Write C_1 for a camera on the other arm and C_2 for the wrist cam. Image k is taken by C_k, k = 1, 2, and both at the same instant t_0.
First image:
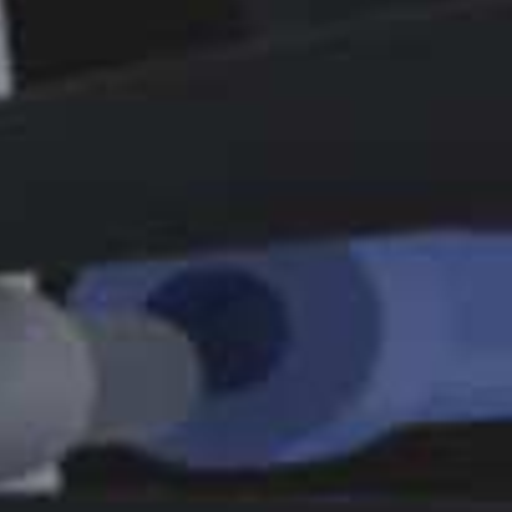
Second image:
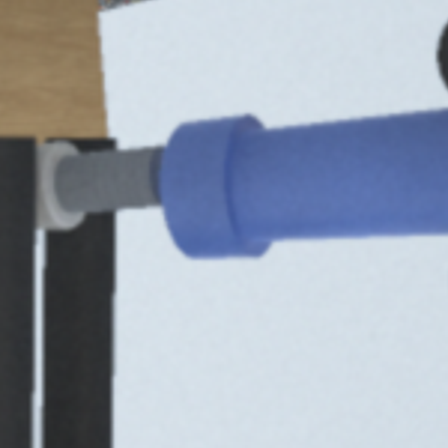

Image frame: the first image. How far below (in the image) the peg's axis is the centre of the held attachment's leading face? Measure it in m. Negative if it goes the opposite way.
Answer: -0.0031

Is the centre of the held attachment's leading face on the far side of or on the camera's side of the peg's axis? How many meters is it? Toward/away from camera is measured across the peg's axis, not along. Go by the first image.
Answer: camera's side, 0.0025 m

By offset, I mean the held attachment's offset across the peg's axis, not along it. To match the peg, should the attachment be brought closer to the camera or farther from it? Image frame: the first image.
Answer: Farther
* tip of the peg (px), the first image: [127, 377]
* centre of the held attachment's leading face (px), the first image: [209, 332]
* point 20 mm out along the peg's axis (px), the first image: [276, 370]
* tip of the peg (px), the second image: [163, 175]
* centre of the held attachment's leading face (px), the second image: [191, 190]
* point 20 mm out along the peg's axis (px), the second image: [299, 163]
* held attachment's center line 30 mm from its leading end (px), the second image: [421, 173]
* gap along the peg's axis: 0.0056 m
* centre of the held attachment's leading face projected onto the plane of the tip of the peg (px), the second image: [155, 193]
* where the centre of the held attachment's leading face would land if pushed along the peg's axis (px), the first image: [165, 333]

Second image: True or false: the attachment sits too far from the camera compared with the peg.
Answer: False

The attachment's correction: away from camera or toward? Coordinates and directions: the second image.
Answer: Away from the camera.
